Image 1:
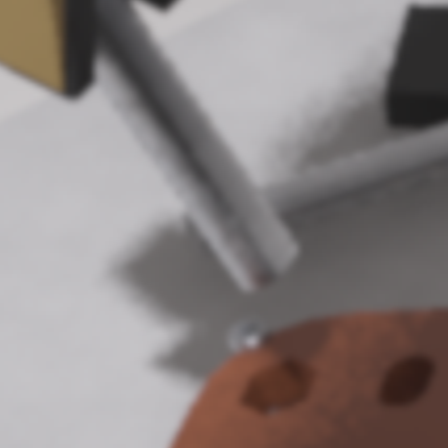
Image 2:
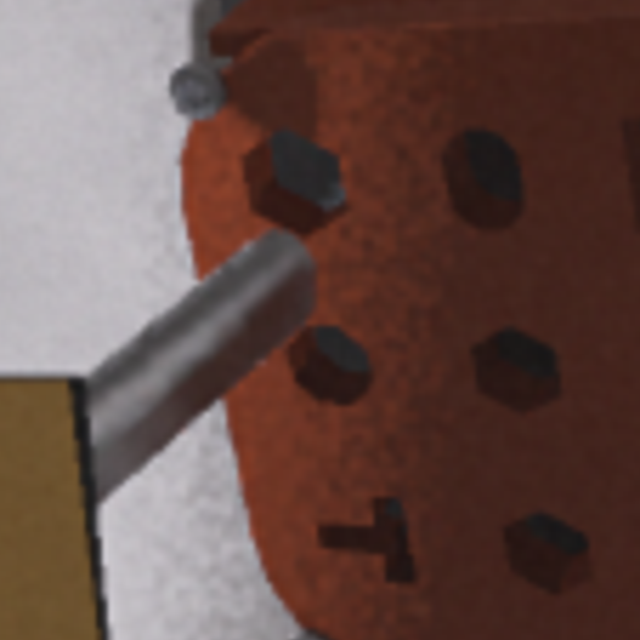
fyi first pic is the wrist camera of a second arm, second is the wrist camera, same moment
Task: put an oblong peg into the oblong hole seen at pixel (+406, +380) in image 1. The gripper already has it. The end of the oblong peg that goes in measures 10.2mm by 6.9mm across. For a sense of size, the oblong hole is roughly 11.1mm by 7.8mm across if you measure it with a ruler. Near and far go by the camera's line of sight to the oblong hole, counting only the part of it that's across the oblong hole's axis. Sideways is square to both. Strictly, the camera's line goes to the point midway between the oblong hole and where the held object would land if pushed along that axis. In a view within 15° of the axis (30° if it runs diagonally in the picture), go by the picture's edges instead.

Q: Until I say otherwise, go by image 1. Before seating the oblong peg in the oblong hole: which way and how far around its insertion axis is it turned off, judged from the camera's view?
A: clockwise 14°
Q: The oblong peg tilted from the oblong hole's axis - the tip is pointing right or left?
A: Right
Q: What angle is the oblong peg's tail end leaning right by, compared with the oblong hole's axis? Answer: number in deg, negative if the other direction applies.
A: -8
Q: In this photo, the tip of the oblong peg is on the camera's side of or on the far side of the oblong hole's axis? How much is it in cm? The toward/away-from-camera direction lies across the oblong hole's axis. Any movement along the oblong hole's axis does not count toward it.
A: Far side, 0.7 cm
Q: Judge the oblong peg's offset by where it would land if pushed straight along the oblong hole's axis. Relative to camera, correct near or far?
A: Near
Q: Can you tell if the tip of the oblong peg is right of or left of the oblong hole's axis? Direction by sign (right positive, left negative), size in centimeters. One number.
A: -1.1
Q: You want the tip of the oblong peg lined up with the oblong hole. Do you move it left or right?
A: Right
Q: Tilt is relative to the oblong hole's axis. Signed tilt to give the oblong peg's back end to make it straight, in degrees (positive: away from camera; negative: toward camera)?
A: -5°
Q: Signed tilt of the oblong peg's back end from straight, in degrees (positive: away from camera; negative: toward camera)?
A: +5°
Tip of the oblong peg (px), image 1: [269, 265]
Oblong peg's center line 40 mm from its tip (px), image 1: [108, 34]
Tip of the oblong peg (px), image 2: [282, 278]
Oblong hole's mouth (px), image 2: [483, 180]
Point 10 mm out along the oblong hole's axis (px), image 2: [454, 221]
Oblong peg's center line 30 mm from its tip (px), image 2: [102, 430]
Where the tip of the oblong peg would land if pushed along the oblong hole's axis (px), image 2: [362, 181]
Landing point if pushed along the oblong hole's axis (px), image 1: [326, 384]
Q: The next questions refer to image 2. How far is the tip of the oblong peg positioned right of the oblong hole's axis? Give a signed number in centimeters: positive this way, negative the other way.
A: -1.2
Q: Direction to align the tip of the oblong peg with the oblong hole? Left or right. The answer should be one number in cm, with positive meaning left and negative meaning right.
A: -1.2
